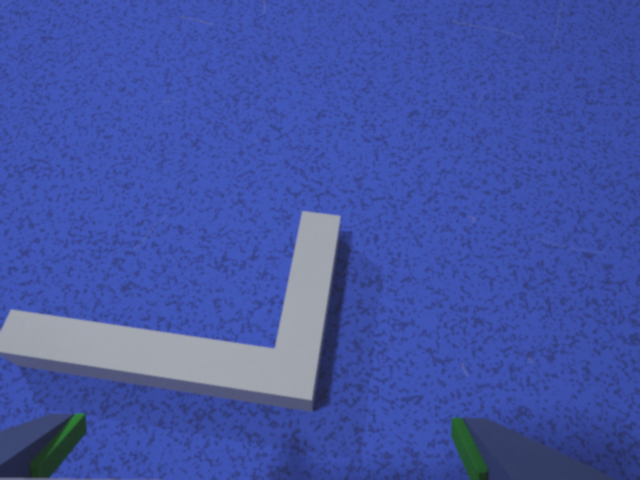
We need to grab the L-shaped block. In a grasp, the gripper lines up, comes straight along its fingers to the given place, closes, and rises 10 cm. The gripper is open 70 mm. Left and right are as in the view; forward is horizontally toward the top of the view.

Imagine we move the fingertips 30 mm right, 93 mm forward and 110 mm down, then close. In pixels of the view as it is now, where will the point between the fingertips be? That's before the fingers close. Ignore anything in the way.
[363, 261]

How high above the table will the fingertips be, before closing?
6 mm

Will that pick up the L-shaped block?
Yes.
